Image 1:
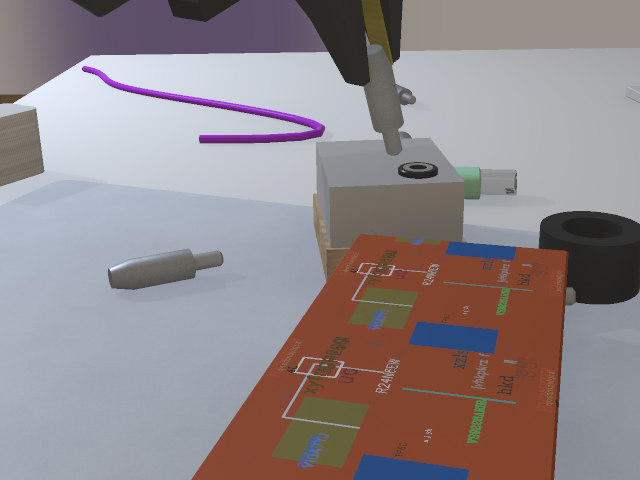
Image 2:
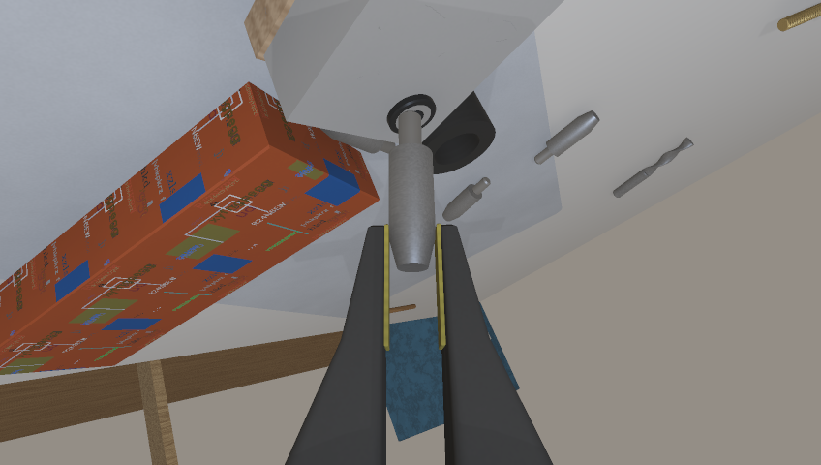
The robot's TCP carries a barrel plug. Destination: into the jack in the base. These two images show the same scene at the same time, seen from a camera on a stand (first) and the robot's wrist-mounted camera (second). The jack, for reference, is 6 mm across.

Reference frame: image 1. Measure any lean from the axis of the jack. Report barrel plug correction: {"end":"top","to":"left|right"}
{"end":"top","to":"right"}
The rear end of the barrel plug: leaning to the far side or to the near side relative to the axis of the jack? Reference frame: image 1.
Near side
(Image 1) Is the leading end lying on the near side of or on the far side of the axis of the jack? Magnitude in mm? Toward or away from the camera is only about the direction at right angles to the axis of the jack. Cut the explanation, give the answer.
Far side, 3 mm
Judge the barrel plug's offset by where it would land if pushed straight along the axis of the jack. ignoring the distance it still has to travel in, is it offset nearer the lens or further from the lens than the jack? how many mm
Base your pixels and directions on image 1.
further from the lens, 3 mm
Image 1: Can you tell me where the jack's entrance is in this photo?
x=418, y=167
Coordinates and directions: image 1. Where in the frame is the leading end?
x=394, y=152
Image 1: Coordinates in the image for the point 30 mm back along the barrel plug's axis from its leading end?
x=376, y=73
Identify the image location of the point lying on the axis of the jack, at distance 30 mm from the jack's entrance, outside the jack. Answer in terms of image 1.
x=420, y=77
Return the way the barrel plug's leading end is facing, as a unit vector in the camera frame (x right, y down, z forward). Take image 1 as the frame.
[0.24, 0.78, 0.58]
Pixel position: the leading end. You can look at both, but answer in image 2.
x=409, y=115
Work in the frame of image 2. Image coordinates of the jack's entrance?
x=413, y=118
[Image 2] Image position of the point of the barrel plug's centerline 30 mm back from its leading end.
x=412, y=230
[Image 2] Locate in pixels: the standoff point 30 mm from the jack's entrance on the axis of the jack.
x=459, y=214
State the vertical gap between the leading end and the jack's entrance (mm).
4 mm
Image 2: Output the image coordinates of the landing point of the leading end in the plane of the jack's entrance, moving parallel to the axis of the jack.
x=403, y=102
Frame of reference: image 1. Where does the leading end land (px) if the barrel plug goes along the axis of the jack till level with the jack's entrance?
x=394, y=164
